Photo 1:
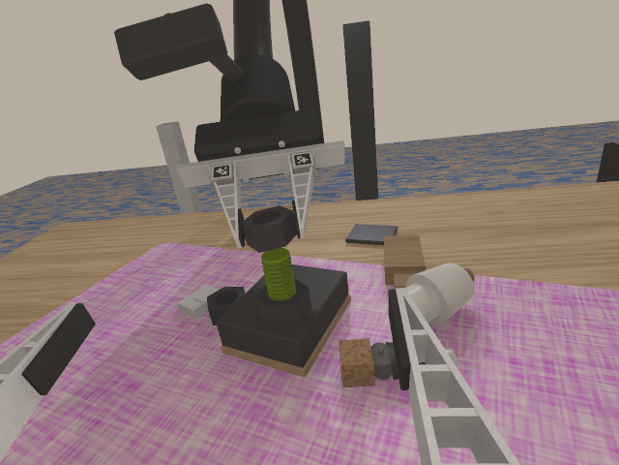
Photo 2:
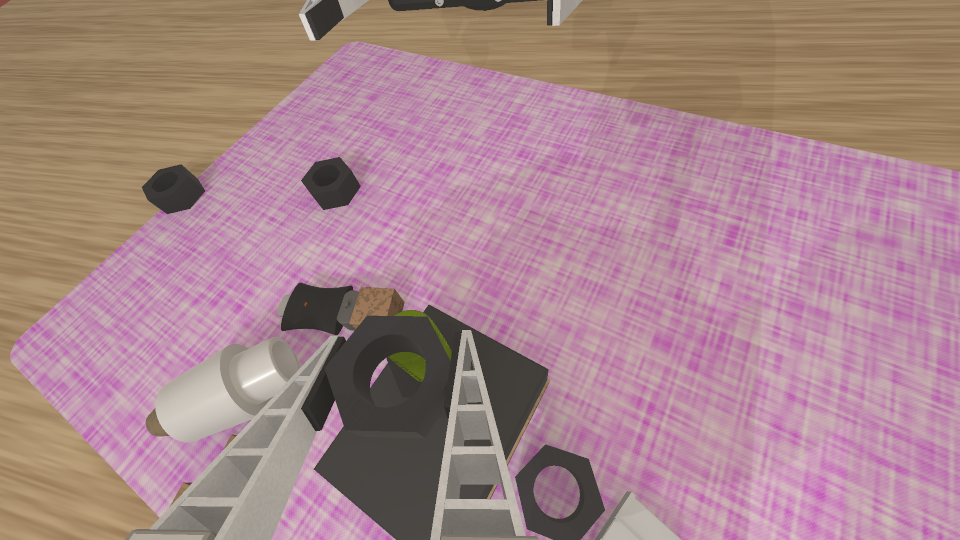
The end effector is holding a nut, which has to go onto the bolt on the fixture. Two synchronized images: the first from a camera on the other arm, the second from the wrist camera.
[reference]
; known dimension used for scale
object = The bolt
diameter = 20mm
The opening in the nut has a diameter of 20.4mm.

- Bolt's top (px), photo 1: (275, 254)
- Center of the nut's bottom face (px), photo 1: (273, 239)
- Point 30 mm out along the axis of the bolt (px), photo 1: (267, 212)
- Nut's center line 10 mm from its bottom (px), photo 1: (269, 226)
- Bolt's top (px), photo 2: (407, 334)
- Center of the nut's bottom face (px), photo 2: (401, 382)
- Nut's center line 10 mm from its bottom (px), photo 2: (395, 375)
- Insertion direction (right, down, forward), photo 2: [0.13, 0.49, 0.87]
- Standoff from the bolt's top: 0.3 cm
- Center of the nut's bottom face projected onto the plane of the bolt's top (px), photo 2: (404, 384)
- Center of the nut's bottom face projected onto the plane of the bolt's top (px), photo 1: (273, 242)

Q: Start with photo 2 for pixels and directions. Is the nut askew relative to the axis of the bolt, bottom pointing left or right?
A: Left

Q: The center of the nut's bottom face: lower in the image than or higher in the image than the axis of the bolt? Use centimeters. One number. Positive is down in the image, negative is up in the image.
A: 1.7

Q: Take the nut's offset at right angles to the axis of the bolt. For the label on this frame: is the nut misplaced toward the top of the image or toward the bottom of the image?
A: Bottom

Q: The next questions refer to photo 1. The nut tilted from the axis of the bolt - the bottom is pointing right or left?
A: Right

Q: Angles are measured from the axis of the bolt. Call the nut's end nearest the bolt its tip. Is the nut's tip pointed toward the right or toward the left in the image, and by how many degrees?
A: Toward the right, 6°
